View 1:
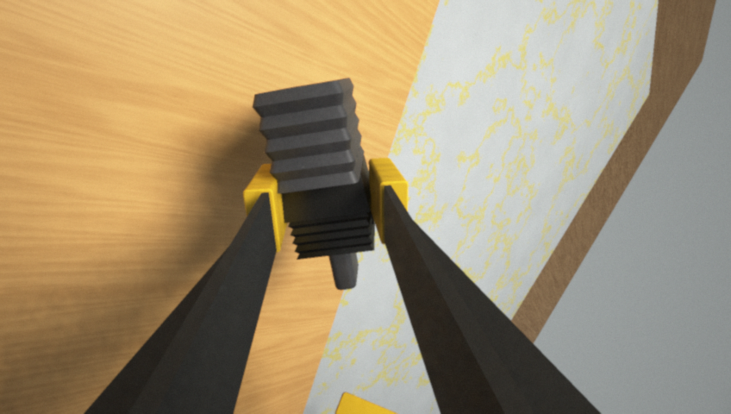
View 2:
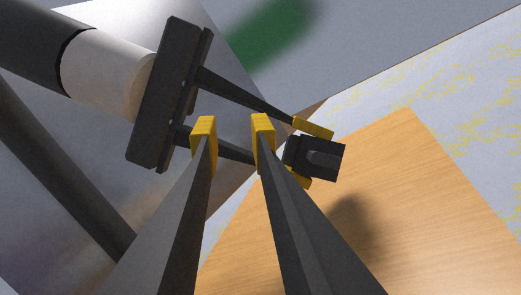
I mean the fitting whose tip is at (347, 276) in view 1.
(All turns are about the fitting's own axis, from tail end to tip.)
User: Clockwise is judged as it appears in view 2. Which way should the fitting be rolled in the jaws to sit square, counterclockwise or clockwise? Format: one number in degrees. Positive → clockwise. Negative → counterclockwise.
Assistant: 8
